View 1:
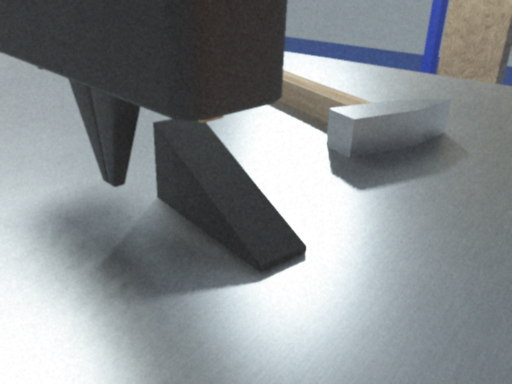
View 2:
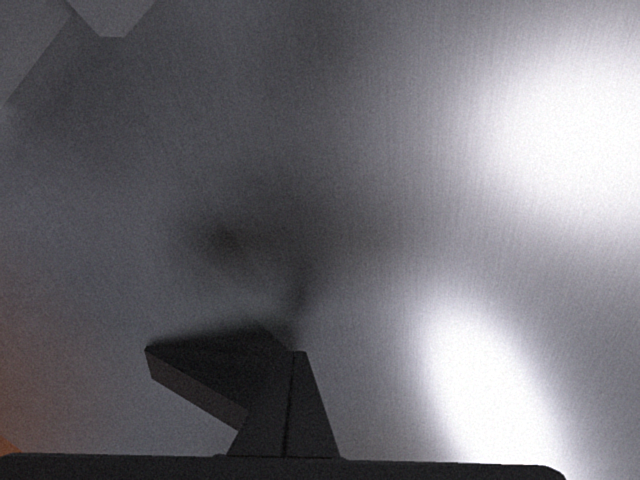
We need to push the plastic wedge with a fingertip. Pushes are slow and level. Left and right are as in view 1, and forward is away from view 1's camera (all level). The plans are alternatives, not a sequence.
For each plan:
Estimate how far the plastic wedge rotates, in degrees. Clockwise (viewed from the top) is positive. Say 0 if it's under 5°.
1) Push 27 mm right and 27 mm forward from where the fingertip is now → 29
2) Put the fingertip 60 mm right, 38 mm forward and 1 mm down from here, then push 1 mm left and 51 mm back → 18
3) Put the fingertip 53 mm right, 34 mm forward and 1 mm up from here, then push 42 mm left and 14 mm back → -38
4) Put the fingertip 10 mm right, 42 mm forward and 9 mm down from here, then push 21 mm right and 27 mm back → 0
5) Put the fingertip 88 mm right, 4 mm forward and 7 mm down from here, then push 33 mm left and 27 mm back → 30
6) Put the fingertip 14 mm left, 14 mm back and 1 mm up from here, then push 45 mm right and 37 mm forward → 28
